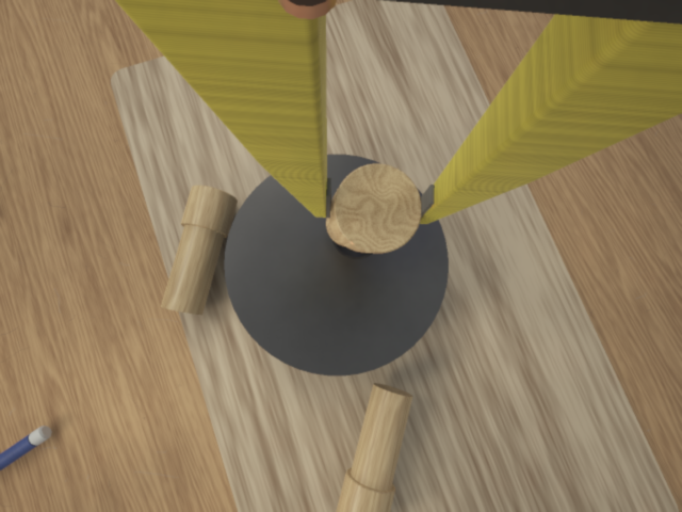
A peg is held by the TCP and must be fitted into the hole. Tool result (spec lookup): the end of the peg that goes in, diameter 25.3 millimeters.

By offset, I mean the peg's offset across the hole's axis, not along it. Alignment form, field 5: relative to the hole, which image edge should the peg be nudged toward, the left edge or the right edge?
Right edge
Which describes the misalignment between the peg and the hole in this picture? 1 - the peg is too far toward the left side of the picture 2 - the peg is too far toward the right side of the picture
1
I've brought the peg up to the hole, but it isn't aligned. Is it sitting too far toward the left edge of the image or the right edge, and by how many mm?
The left edge, 5.4 mm
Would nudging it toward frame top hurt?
Yes
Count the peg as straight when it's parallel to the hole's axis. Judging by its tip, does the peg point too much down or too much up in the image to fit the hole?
up
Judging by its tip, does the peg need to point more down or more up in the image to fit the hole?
down
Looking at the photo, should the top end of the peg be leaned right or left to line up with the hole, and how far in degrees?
Left, 4.3°
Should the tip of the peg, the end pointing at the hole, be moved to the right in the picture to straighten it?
Yes
